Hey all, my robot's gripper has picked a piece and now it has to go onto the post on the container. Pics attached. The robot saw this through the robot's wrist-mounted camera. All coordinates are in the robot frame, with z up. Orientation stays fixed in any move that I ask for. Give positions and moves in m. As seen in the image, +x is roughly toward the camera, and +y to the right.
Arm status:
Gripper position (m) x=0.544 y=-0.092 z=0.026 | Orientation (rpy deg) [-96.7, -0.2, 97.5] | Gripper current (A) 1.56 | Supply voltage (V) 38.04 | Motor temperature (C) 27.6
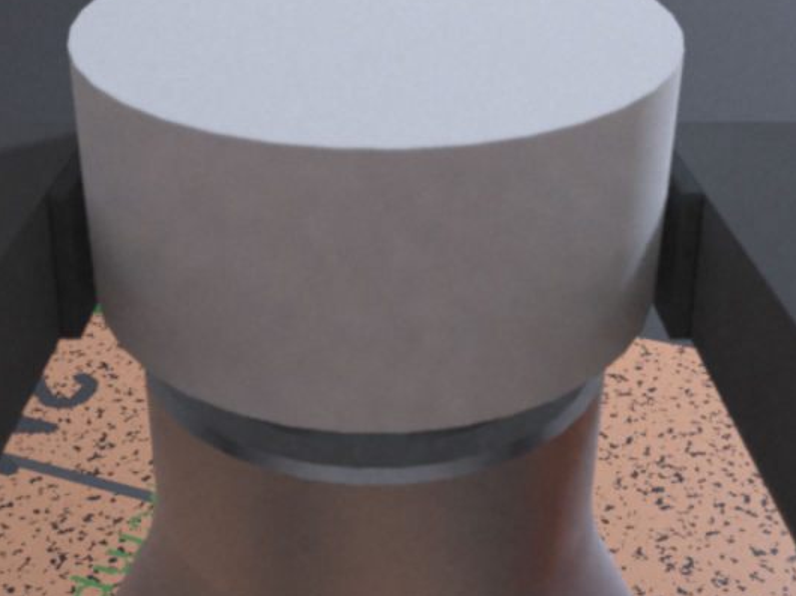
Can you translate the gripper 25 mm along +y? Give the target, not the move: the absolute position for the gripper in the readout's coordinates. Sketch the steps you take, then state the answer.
Now at x=0.544 y=-0.092 z=0.026
Move by x=0.000 y=0.025 z=0.000
x: 0.544 + 0.000 = 0.544
y: -0.092 + 0.025 = -0.067
z: 0.026 + 0.000 = 0.026
So: x=0.544 y=-0.067 z=0.026
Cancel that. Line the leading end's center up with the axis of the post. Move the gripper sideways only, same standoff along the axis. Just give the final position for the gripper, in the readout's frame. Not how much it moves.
x=0.540 y=-0.092 z=0.026
